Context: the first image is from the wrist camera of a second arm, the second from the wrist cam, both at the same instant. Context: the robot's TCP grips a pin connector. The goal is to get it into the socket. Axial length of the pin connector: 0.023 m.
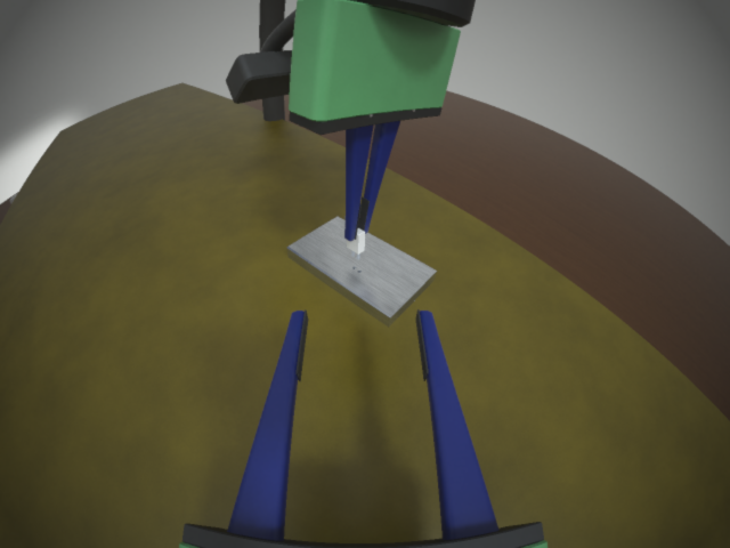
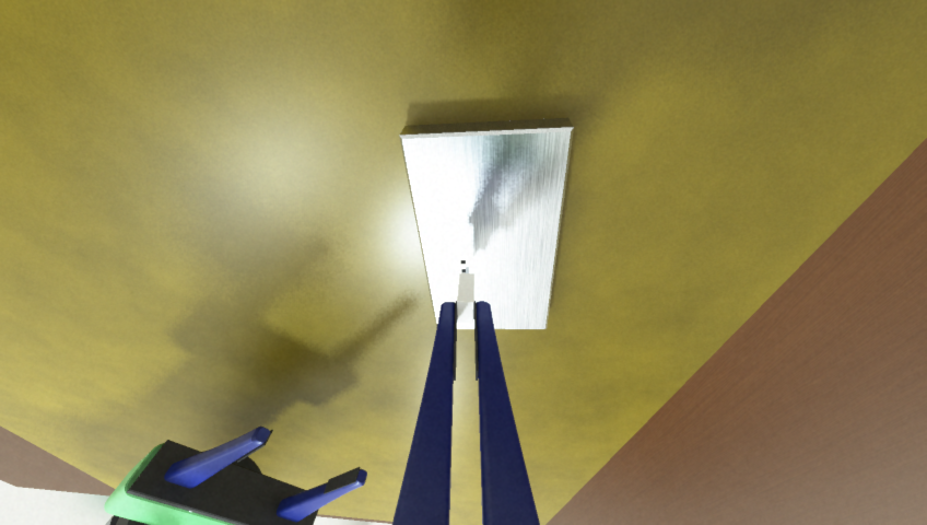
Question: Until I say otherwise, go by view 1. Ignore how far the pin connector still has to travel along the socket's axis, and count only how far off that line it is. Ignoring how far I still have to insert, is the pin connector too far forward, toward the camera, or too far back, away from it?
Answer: It's too far back.

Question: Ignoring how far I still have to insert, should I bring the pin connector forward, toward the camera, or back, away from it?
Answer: I should bring it forward.

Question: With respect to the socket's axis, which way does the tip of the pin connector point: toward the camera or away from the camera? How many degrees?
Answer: toward, 2.9 degrees
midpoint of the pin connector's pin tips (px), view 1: (355, 257)
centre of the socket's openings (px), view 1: (356, 269)
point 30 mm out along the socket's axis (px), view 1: (357, 236)
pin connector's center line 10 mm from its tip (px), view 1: (355, 246)
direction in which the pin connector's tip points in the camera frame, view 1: [-0.02, 0.75, 0.67]
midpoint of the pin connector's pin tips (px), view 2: (467, 272)
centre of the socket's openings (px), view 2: (463, 266)
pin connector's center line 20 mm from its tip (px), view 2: (465, 306)
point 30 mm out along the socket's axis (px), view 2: (457, 318)
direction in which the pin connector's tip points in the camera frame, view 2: [0.04, -0.60, 0.80]
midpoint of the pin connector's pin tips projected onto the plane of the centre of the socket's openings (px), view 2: (468, 260)
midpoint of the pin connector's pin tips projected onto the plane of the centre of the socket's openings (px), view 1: (355, 265)

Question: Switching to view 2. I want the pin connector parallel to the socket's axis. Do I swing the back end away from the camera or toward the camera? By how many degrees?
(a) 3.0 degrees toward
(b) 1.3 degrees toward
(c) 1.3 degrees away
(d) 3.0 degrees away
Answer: d

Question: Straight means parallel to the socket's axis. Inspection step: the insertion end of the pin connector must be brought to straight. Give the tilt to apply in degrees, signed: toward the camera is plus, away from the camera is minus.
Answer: 3.0°
